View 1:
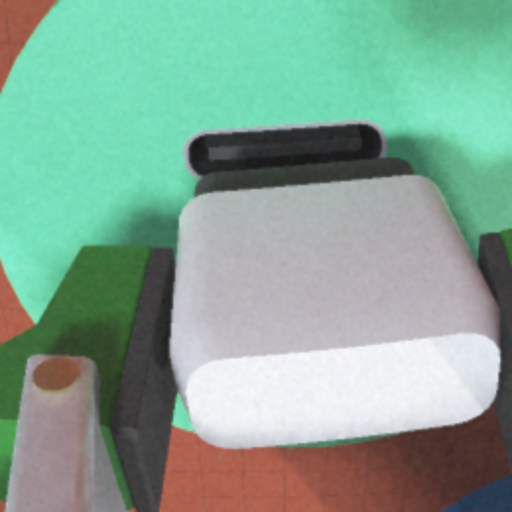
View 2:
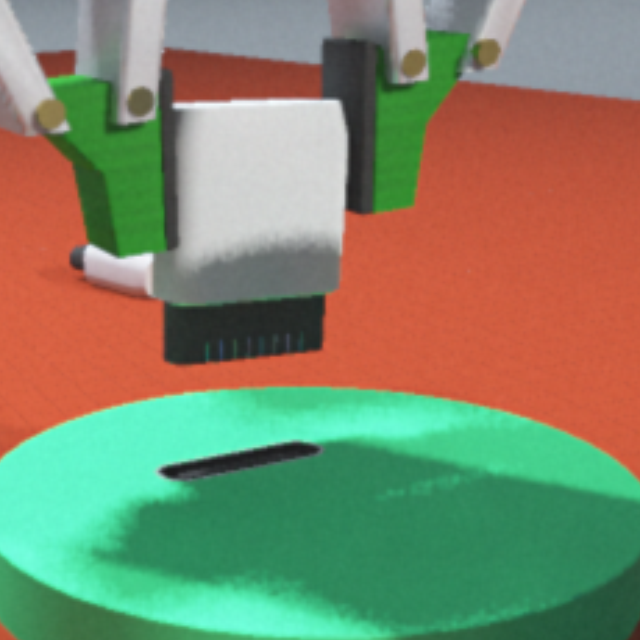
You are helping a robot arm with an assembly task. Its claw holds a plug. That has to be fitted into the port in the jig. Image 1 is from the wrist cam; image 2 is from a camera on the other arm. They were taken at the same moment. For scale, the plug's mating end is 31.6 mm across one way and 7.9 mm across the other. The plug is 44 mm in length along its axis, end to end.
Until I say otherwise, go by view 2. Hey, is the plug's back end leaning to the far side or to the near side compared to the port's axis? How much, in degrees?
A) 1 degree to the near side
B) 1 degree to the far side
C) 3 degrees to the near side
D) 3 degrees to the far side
D
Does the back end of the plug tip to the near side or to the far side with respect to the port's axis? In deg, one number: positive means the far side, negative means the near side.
3
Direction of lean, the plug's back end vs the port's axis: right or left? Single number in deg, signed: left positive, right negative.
-1
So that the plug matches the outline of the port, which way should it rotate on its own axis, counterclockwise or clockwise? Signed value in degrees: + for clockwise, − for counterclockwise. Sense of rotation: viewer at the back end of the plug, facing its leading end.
-1
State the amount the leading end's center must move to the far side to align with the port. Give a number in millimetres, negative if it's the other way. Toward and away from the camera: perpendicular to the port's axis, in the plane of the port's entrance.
-4.7
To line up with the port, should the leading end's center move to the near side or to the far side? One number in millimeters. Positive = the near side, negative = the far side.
4.7
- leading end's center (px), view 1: (305, 188)
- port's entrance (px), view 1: (285, 151)
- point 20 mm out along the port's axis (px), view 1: (288, 216)
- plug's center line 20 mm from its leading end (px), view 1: (320, 265)
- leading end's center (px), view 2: (243, 354)
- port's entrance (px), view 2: (240, 460)
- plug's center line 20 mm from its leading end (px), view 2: (247, 243)
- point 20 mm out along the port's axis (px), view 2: (241, 355)
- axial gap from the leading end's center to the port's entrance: 18.8 mm
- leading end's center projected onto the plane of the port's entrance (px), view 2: (243, 451)
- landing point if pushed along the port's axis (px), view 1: (300, 129)
